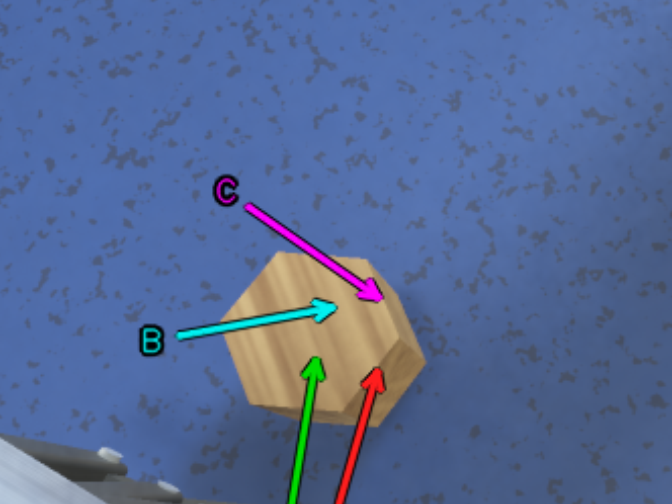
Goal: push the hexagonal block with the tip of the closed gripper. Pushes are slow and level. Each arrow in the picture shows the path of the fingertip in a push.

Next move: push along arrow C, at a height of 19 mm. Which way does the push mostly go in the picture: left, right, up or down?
right

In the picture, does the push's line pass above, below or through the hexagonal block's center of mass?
Above it

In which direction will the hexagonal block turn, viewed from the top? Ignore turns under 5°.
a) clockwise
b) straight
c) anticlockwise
a
